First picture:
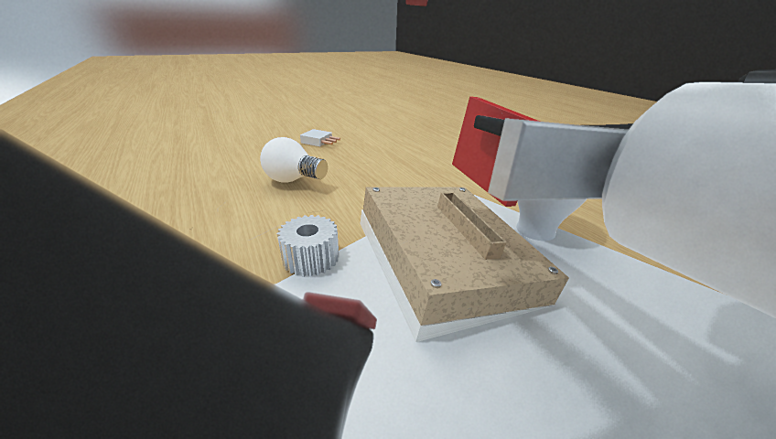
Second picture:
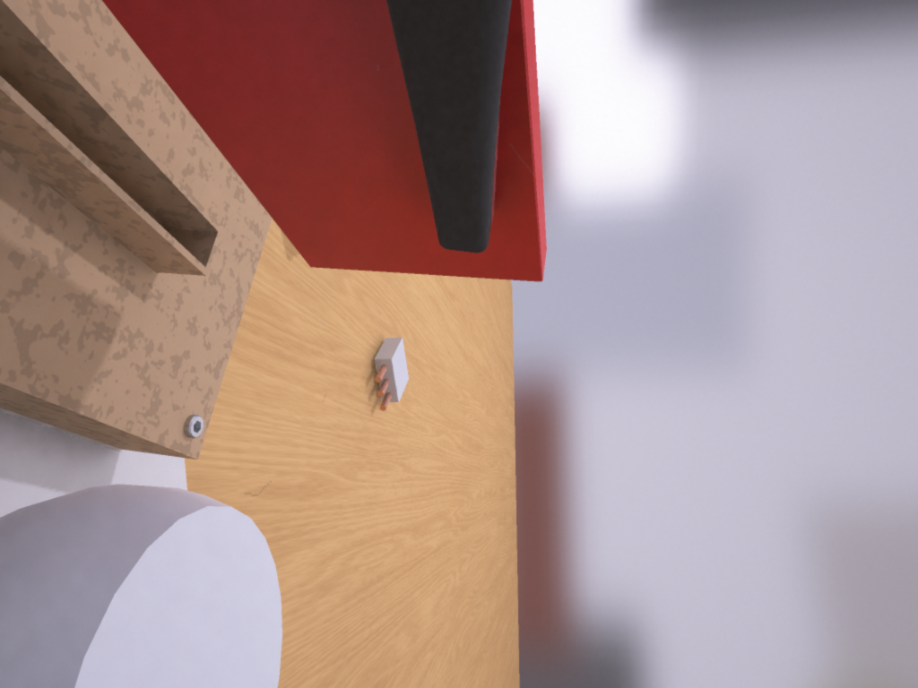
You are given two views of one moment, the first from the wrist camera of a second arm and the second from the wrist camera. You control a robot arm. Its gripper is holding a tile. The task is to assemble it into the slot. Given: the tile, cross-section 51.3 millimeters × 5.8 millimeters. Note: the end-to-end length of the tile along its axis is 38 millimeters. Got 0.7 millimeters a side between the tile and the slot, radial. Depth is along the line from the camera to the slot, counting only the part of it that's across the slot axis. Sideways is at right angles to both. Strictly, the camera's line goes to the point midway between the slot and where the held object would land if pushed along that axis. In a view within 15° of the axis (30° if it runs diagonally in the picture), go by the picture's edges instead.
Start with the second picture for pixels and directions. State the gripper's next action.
It's lined up and straight, so slide it straight in.
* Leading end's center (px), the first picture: [479, 183]
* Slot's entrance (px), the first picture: [470, 214]
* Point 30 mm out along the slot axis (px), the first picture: [486, 163]
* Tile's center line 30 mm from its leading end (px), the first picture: [498, 125]
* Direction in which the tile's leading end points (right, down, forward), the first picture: [-0.15, 0.86, 0.49]
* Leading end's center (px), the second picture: [237, 148]
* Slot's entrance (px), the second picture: [108, 145]
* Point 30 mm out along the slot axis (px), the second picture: [317, 150]
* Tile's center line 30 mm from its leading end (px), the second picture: [468, 153]
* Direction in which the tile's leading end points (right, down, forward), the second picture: [-0.98, -0.09, 0.20]
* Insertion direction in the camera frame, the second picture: [-0.98, -0.09, 0.20]
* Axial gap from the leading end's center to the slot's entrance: 19 mm
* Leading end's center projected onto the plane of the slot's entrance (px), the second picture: [108, 145]
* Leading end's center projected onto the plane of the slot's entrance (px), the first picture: [469, 214]
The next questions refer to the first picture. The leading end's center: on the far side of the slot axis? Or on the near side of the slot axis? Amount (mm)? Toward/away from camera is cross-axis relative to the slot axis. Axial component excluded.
0 mm
